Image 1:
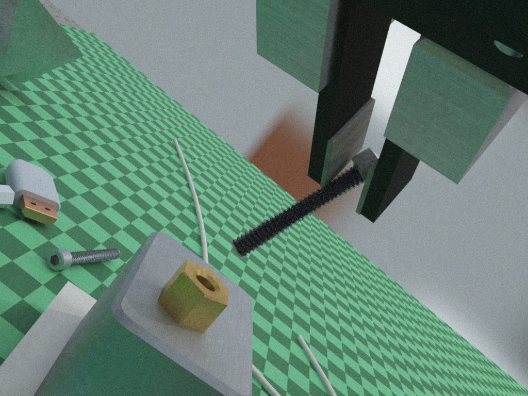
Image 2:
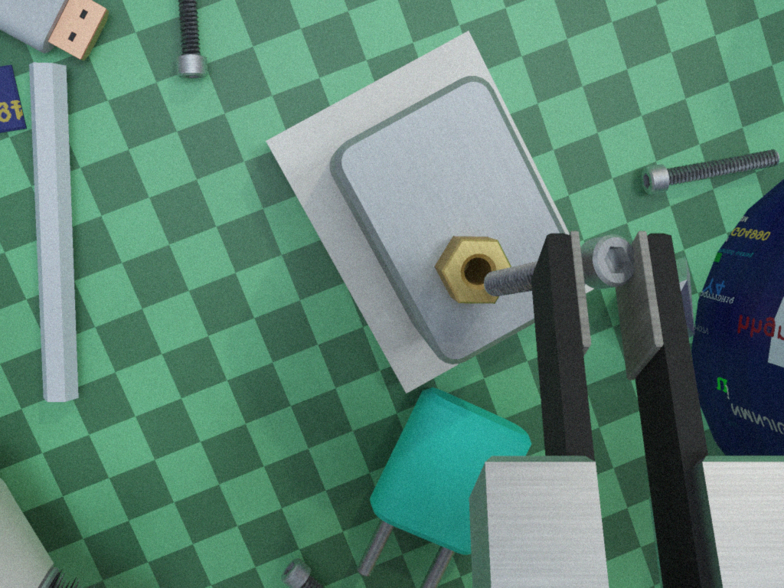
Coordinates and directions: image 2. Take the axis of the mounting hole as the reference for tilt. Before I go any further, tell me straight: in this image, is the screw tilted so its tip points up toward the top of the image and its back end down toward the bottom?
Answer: No
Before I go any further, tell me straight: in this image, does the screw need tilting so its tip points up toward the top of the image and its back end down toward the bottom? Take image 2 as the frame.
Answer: Yes
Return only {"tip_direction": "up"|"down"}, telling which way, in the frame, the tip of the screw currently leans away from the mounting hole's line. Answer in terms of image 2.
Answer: {"tip_direction": "down"}
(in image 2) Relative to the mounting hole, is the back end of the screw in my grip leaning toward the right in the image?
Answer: Yes
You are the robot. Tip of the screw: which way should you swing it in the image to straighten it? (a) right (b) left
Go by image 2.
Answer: a
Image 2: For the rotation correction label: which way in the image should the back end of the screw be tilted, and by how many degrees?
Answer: Left, 15°
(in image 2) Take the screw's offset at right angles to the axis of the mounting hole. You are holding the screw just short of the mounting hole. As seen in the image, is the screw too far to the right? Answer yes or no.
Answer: Yes
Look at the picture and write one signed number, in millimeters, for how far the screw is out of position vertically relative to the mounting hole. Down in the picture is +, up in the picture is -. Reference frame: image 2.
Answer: +1 mm
